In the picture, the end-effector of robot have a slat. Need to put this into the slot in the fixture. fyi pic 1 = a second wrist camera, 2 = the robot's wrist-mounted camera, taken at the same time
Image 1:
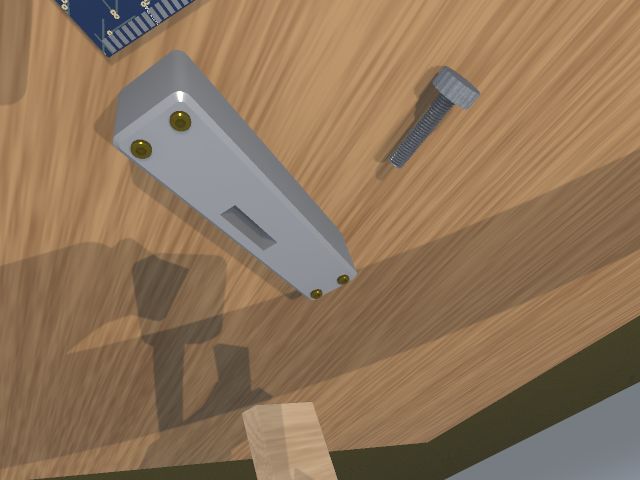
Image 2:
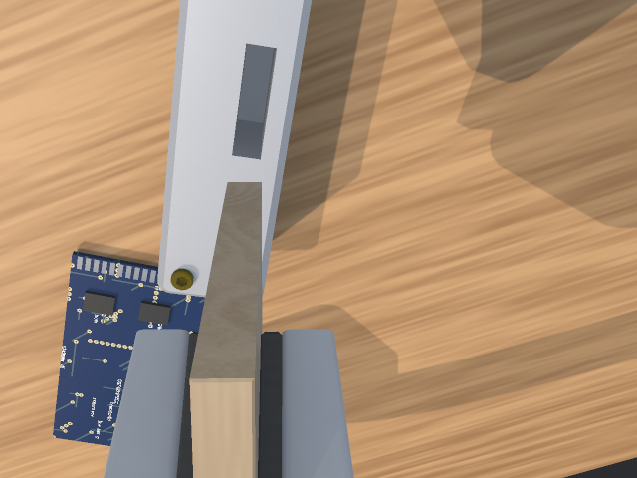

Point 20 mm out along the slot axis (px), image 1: [259, 278]
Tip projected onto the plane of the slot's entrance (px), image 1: [247, 230]
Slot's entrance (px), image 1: [250, 229]
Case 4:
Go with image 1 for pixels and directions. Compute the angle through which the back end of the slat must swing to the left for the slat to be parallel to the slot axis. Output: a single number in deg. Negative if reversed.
5.6
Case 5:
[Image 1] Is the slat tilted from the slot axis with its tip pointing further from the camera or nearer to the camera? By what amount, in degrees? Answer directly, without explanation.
Nearer, 9.1°
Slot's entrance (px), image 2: [253, 103]
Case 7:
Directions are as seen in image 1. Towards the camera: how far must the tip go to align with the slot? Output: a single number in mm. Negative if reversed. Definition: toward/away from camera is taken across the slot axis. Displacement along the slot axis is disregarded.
0.4
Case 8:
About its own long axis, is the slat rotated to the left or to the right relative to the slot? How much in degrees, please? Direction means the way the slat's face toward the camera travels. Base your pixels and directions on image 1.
Left, 8.0°
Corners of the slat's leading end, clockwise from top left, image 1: [241, 412], [255, 404], [312, 401], [299, 407]
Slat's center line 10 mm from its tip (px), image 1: [292, 451]
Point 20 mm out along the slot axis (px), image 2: [249, 145]
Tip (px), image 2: [245, 261]
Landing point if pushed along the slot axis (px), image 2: [258, 105]
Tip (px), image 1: [279, 406]
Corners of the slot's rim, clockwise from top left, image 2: [246, 43], [276, 48], [260, 159], [231, 155]
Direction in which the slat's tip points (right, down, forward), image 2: [-0.06, -0.34, 0.94]
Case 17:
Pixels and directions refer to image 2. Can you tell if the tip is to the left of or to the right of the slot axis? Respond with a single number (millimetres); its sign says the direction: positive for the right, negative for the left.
1.0
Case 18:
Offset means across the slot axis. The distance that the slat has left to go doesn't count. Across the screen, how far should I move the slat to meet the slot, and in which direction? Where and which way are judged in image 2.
1.0 mm to the left
